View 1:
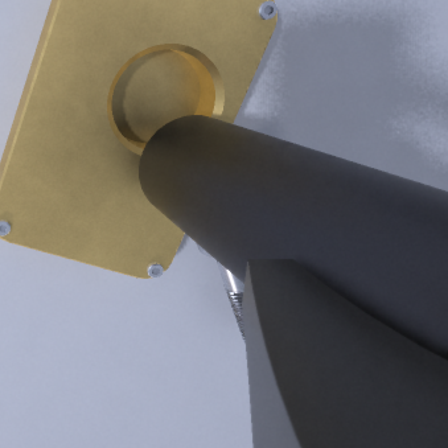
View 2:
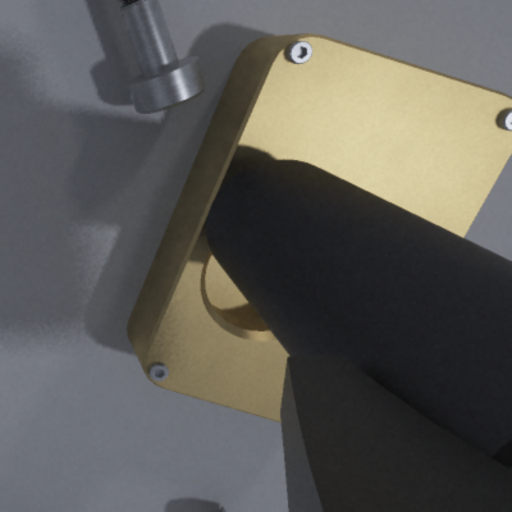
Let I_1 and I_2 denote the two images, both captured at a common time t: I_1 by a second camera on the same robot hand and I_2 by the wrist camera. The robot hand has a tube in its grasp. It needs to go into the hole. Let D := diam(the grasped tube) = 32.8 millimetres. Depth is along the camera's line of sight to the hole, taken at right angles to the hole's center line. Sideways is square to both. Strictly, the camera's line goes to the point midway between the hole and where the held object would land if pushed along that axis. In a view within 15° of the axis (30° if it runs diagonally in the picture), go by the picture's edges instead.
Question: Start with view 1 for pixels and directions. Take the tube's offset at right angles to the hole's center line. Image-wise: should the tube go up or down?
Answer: Up
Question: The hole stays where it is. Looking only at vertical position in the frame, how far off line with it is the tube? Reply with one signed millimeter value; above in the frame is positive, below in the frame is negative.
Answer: -12.8 mm
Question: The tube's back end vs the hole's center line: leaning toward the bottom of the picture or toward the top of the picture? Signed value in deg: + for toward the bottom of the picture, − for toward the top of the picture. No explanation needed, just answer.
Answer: -4
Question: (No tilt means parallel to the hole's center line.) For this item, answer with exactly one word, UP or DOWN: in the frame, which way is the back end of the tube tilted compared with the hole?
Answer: UP
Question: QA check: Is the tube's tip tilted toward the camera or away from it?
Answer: The tip is tilted 3° toward the camera.
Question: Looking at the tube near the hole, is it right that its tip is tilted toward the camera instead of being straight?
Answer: Yes
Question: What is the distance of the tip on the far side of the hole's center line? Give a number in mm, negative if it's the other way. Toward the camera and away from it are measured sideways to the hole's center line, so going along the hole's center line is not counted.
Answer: 14.4
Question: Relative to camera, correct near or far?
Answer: Near
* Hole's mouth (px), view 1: (165, 103)
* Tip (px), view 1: (190, 167)
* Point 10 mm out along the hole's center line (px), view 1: (177, 108)
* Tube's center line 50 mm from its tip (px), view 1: (312, 235)
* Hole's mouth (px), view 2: (270, 278)
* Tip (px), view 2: (275, 224)
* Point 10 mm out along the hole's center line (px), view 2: (289, 294)
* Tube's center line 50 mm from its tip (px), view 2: (398, 324)
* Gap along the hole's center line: 9.8 mm
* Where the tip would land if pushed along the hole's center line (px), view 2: (257, 213)
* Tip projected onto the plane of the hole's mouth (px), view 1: (178, 158)
